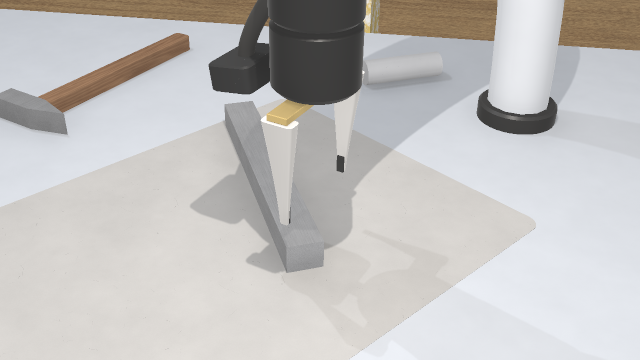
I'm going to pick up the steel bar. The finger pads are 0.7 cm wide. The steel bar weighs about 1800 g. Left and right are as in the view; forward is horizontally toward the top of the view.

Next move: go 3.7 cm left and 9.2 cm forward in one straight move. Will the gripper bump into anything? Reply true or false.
false
